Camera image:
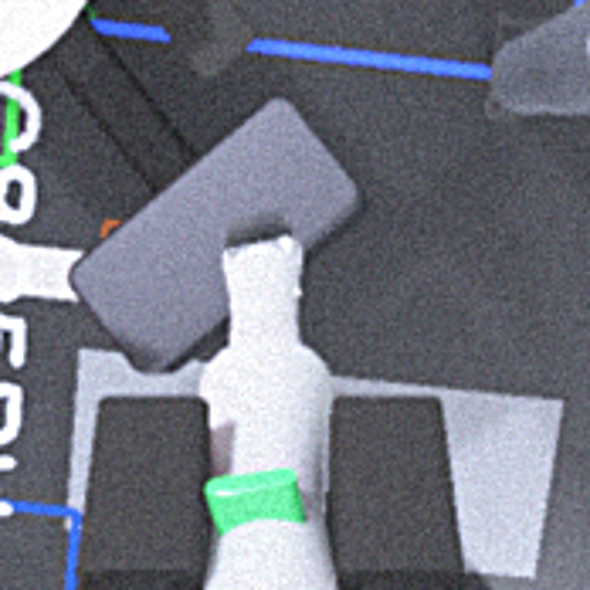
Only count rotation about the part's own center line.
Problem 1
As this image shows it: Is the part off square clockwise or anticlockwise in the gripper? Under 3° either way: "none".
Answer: Anticlockwise

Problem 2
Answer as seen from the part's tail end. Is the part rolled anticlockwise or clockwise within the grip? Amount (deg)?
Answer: 11° anticlockwise

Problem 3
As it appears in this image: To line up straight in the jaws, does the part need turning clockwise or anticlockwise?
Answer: Clockwise
